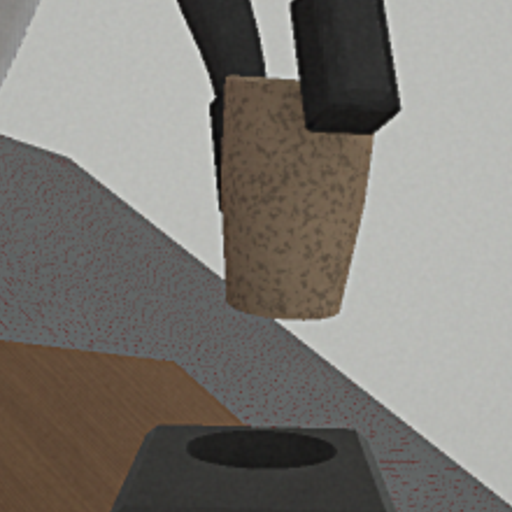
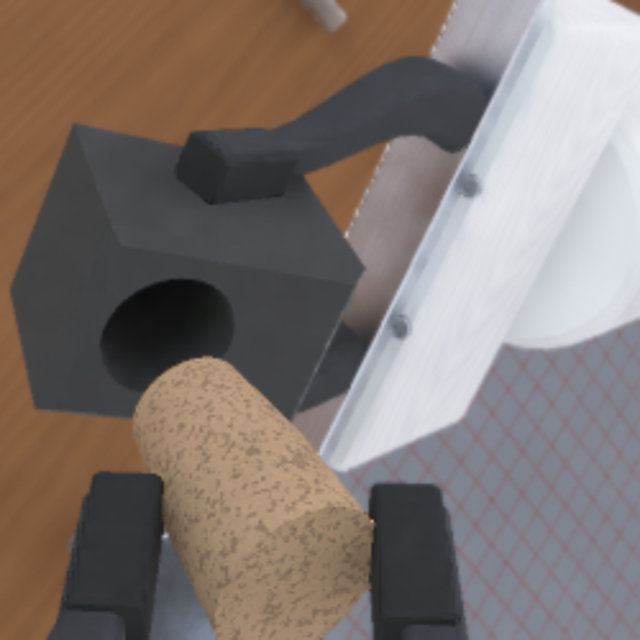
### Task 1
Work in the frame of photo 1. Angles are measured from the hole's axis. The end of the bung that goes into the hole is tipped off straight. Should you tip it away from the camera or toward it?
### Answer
toward

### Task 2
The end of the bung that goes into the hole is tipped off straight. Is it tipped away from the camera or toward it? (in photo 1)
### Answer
away

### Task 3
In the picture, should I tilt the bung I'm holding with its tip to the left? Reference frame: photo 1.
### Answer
No

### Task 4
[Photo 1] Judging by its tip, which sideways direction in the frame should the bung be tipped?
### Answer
Right

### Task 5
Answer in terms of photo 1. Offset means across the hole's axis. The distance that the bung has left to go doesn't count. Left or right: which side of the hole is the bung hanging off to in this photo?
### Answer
right

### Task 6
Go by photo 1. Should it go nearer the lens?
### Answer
Yes

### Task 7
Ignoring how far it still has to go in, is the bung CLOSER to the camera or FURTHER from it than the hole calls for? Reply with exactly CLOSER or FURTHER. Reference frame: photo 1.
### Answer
FURTHER
